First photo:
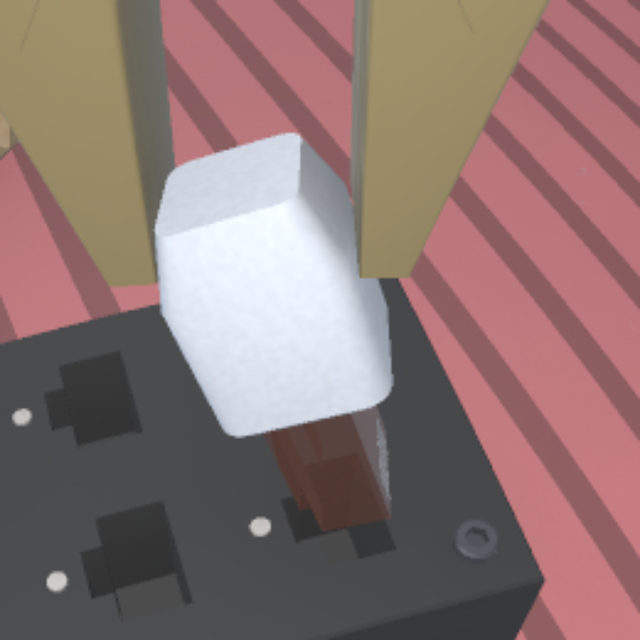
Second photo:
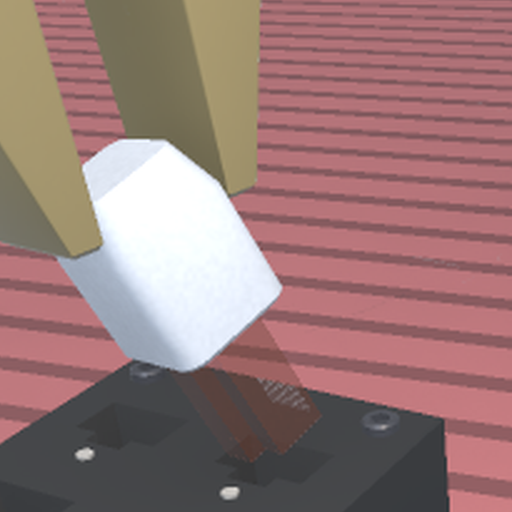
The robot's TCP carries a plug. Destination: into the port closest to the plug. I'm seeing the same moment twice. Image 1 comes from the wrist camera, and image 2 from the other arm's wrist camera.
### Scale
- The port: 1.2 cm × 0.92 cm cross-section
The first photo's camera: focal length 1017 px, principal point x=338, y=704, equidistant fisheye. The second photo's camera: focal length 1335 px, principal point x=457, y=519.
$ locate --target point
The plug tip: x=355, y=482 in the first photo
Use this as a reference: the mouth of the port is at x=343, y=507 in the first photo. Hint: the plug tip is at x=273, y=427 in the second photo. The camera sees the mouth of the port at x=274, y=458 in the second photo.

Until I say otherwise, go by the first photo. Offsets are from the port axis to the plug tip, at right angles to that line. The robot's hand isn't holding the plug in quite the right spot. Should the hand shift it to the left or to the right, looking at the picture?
It should shift it to the left.
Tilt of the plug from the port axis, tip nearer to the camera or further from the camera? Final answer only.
Nearer
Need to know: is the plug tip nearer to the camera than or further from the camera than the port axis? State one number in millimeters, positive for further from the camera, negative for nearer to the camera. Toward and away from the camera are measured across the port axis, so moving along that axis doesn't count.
1.0
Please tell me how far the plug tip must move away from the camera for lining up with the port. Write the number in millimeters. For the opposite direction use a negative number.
-1.0
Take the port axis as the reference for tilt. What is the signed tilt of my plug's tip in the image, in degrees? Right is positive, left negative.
21°
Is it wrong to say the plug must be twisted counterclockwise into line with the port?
No
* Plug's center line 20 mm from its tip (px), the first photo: x=290, y=323
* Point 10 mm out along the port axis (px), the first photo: x=350, y=448
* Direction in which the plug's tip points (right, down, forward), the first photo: [0.28, 0.50, 0.82]
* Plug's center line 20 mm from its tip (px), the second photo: x=180, y=287
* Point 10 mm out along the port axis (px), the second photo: x=263, y=380
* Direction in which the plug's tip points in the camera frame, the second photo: [0.41, 0.70, 0.59]
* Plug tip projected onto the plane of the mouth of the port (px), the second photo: x=276, y=452
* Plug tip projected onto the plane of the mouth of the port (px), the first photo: x=353, y=500
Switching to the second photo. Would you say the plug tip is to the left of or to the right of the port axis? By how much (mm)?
0.4 mm right
